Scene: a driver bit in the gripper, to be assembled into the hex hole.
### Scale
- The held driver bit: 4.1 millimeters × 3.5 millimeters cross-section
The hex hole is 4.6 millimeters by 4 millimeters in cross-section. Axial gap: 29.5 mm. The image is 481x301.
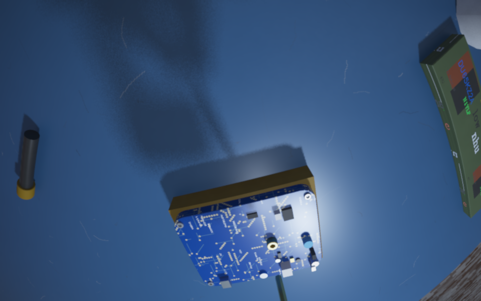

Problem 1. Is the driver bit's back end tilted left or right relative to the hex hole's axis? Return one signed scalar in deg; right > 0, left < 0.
+2

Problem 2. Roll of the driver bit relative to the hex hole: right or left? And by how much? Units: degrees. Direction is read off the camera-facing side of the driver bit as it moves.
Unclear from this view: somewhere between 5 degrees left and 53 degrees right. I'd look again from closer, or from another side.

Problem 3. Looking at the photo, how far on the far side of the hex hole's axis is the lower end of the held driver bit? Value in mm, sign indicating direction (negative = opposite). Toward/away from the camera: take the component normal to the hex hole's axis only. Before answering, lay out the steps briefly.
Leading end at [278, 276], hex hole at [272, 246]
Gap along the axis ≈ 29.5 mm
Pushed straight in, it lands at [272, 244]
Its miss has a component of 1.5 px towards the camera
Scale that way ≈ 1.0 px/mm
Offset = 1.5 / 1.0 = 1.5 mm
Final answer: -1.5

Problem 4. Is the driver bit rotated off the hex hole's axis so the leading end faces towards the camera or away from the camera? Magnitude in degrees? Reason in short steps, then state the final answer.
If it were straight, the driver bit would be seen about 52° from end-on
It's seen about 42° from end-on
Its back end leans 52 - 42 = 10° towards the camera, so its leading end points away from the camera
Final answer: Away, 10 degrees

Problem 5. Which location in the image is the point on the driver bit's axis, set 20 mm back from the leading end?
[283, 299]

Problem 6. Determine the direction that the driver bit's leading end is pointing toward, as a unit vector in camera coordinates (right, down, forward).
[-0.03, -0.22, 0.98]

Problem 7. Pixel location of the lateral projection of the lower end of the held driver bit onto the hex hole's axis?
[278, 278]
